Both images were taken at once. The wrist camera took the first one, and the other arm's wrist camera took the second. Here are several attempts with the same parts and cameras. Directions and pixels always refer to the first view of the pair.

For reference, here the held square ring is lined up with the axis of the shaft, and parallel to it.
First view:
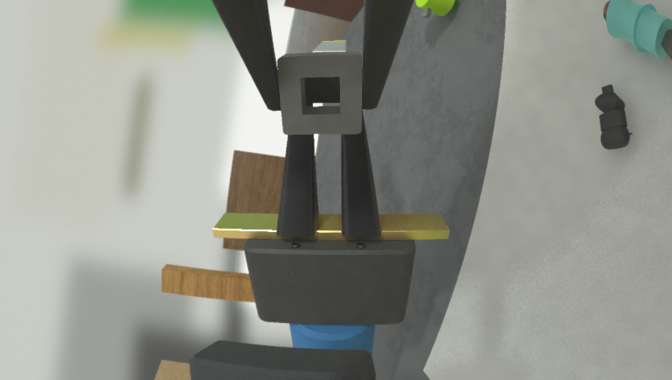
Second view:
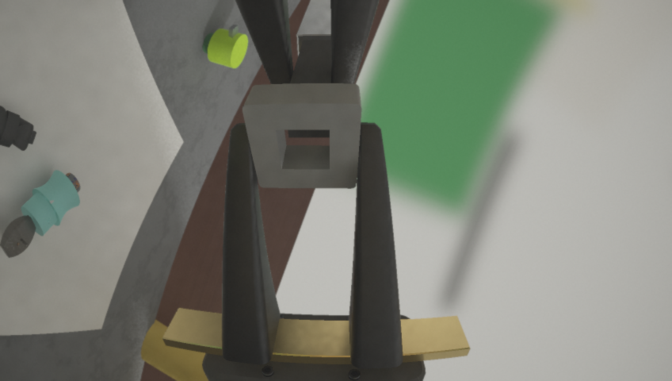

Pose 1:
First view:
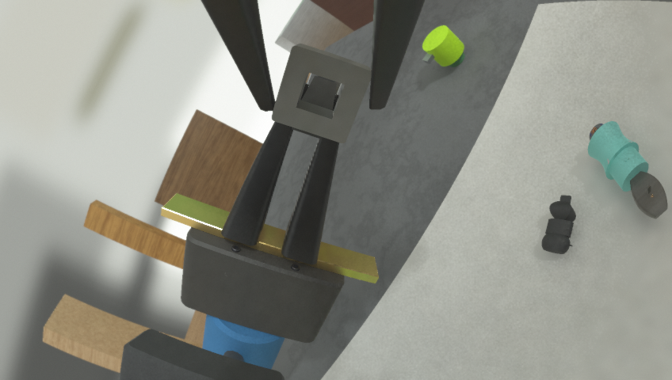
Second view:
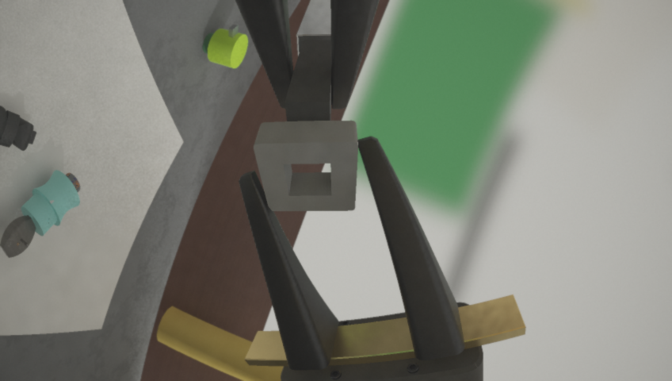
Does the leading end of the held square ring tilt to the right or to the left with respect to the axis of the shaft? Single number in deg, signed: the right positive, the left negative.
1
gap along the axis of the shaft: 1.1 mm

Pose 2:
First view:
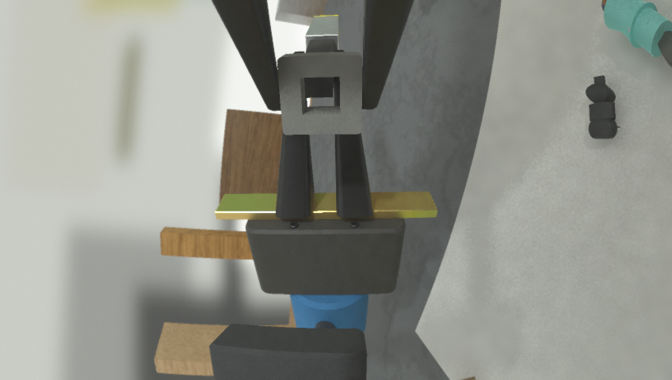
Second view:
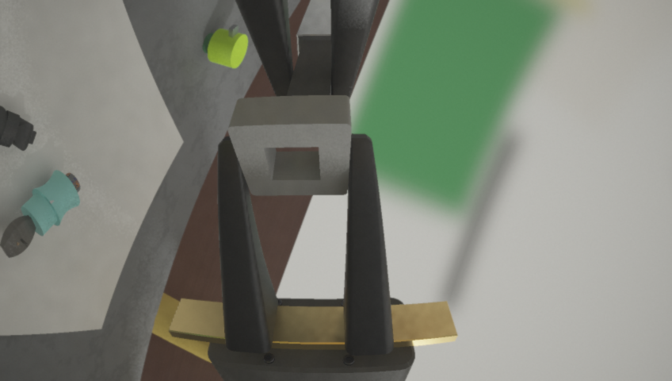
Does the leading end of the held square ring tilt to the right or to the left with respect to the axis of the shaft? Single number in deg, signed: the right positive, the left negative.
3
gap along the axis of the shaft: 7.7 mm
